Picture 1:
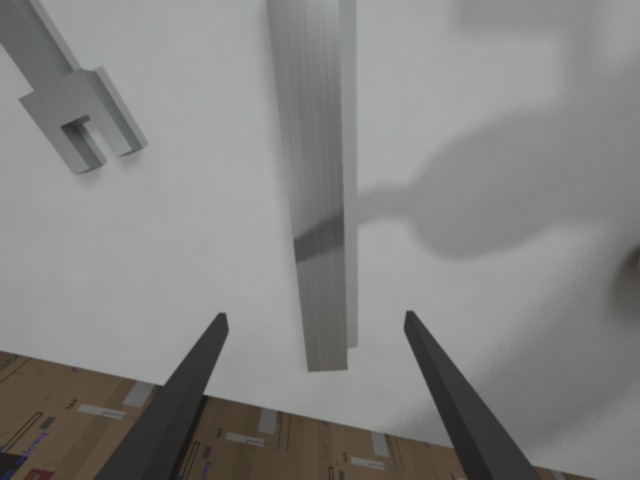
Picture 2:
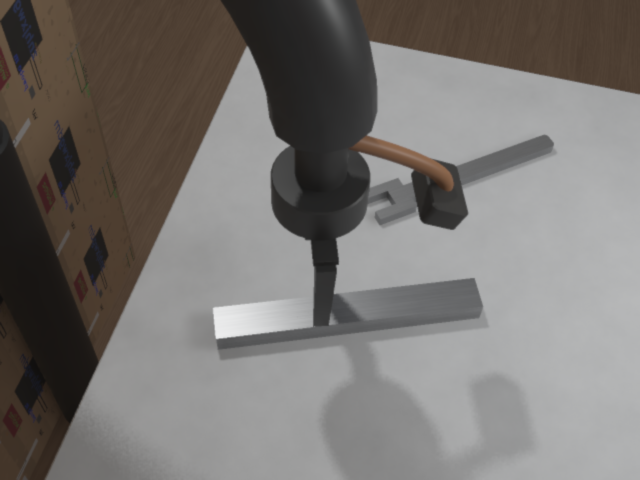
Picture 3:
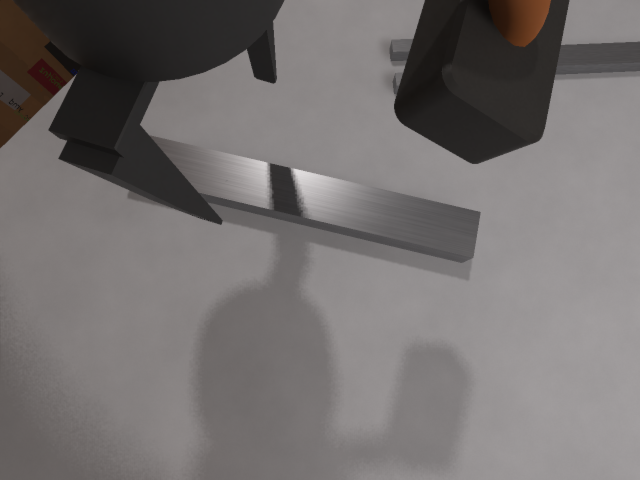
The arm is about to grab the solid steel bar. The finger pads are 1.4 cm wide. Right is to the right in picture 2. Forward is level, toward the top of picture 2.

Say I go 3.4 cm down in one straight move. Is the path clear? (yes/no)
yes
